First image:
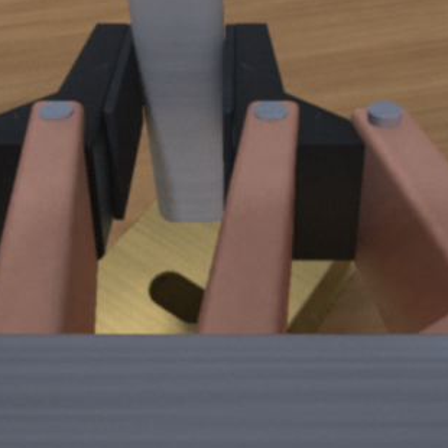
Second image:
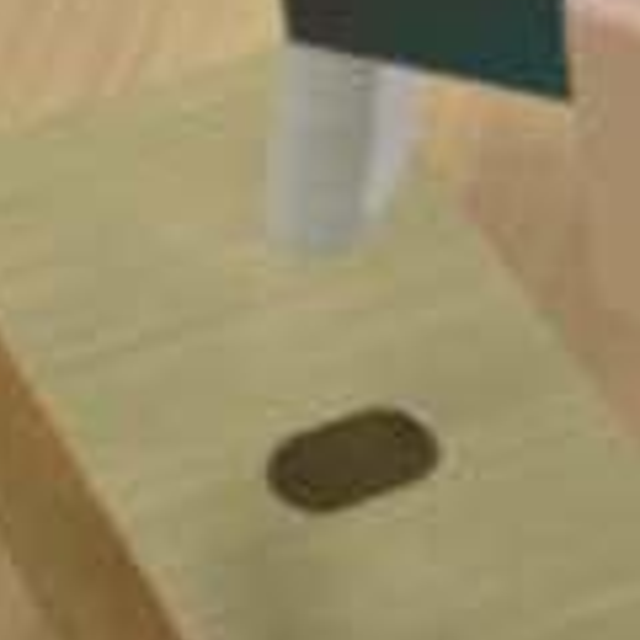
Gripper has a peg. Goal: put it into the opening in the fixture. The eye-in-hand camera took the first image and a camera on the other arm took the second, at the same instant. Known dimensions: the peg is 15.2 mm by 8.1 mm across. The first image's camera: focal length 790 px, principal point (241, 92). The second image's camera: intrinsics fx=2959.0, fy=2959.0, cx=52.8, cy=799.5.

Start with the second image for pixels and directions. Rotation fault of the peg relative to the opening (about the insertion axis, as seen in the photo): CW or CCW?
CCW
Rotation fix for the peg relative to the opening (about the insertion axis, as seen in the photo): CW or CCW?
CW
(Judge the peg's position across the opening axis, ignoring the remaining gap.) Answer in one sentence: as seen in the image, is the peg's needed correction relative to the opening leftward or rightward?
Its needed correction is rightward.
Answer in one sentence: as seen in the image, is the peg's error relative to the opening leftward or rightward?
Its error is leftward.
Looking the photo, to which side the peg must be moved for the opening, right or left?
Right
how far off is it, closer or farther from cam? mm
farther, 6 mm
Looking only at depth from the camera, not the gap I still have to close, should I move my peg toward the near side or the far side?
Toward the near side.
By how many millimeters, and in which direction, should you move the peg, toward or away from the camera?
6 mm toward the camera
